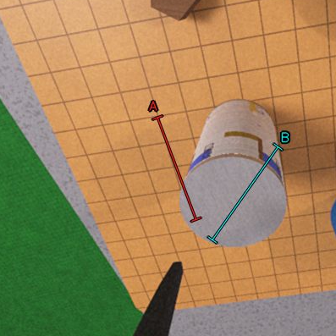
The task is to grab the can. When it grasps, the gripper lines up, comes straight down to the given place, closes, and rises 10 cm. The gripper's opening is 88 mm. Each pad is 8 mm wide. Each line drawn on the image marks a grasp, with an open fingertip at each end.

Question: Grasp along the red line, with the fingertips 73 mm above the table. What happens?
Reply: The fingers miss it, and close on air.
